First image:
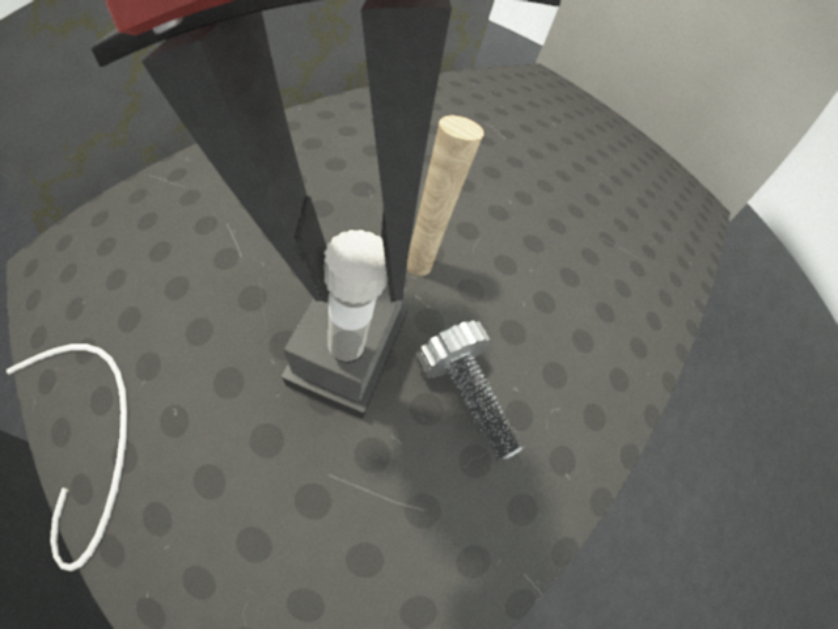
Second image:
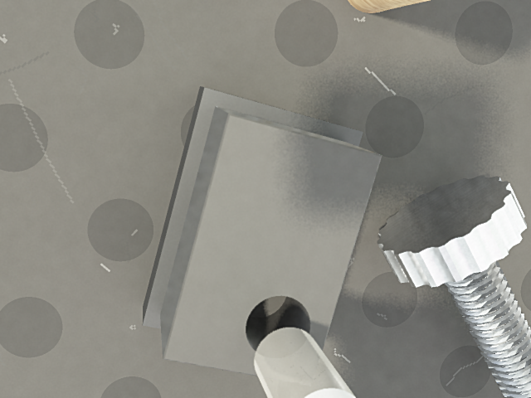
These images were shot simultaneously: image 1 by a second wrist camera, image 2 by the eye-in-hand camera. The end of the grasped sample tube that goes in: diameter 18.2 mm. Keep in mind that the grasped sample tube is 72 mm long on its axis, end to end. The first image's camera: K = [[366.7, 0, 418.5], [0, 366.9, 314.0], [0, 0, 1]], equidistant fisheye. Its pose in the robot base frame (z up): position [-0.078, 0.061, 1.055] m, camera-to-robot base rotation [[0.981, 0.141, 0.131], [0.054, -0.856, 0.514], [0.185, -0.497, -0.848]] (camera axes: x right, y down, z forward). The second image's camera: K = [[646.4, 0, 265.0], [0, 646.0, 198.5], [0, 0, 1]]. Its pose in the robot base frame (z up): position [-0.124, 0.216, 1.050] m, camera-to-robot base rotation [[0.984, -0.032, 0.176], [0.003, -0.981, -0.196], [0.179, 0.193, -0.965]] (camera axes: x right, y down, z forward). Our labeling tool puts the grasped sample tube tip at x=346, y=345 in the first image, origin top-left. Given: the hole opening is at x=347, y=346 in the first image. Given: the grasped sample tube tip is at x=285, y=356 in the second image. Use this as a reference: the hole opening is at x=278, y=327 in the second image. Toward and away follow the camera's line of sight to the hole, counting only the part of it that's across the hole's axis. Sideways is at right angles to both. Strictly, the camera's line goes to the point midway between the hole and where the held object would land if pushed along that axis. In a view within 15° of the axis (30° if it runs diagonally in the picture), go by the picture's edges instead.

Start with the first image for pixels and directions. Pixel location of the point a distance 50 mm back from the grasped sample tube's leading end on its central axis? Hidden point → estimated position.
x=353, y=291
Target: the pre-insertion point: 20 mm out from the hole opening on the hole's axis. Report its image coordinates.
x=347, y=328
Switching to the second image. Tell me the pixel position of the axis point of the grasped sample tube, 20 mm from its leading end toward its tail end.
x=306, y=392
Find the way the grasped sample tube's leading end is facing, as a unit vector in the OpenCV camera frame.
[-0.22, -0.20, 0.95]
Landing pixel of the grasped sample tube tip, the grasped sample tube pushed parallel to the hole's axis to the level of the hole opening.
x=278, y=341
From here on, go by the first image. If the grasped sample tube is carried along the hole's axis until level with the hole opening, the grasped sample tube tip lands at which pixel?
x=345, y=353
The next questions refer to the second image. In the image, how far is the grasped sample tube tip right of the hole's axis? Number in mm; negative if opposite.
-2
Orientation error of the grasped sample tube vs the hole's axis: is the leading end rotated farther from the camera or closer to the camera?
closer
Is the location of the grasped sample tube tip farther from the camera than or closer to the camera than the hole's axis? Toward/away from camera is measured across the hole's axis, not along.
farther
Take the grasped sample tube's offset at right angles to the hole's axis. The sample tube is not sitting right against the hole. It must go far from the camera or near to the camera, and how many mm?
Near to the camera, by 4 mm.
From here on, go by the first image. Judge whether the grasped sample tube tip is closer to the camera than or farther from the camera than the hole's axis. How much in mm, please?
closer, 4 mm
